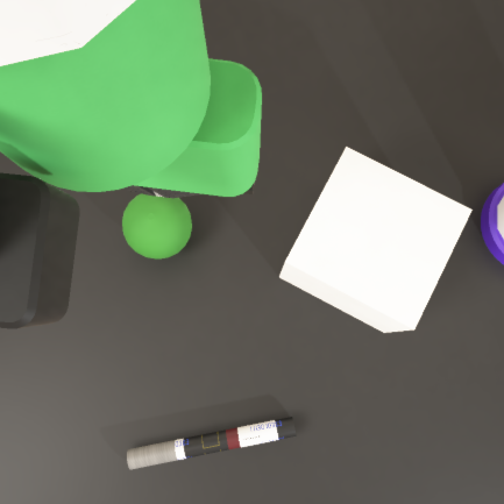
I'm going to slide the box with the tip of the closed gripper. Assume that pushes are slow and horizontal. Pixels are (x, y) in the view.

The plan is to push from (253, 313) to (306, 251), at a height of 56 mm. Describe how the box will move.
It slides, and turns clockwise by about 15° (seen from above).
